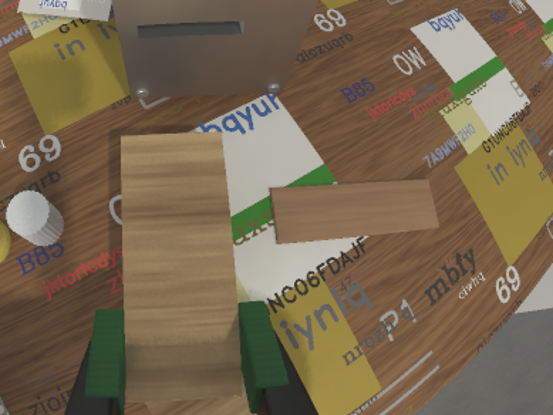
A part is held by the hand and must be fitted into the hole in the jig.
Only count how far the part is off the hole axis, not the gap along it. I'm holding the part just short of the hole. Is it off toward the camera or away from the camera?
It's off away from the camera.

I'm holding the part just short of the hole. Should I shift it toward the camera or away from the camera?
I should shift it toward the camera.

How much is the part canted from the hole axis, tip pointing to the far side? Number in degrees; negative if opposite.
0.0

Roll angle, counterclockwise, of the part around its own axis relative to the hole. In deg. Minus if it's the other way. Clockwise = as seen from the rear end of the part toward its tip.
-1.5

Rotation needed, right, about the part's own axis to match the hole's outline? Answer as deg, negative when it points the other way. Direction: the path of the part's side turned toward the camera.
-1.5

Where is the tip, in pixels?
(171, 137)

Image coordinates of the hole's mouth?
(190, 29)

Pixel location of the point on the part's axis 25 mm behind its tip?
(174, 199)

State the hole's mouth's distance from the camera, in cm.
14.9 cm

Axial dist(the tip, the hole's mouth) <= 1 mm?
no

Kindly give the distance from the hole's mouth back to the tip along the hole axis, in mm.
29.9

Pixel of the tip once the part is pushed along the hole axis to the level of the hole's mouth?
(166, 73)
